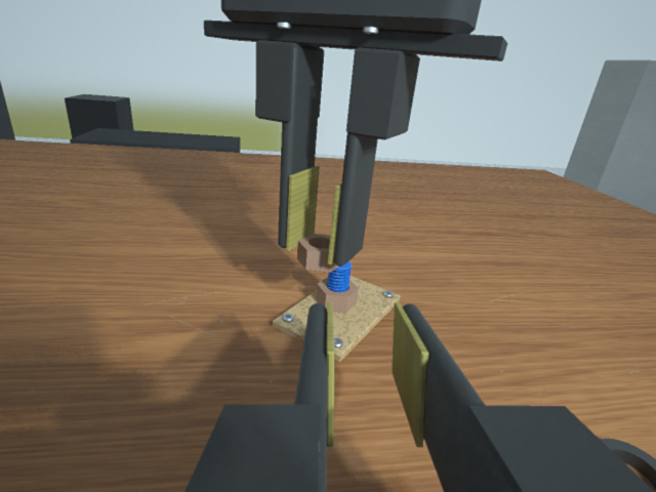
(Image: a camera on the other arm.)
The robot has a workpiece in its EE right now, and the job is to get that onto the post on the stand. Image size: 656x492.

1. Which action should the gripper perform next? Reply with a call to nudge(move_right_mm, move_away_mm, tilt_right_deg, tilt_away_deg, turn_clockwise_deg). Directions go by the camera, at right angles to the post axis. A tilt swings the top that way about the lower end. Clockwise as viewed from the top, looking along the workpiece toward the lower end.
nudge(10.4, 12.1, 0, 0, 0)

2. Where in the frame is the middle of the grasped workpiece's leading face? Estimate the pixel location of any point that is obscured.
[319, 261]

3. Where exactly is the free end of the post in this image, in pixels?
[340, 263]

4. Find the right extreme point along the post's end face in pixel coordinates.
[351, 264]

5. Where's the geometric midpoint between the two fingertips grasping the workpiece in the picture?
[320, 248]

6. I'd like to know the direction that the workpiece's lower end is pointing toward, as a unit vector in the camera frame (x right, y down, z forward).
[-0.09, 0.90, 0.43]

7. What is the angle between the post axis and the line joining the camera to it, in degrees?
62

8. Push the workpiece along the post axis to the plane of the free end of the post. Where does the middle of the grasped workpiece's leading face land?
[318, 272]
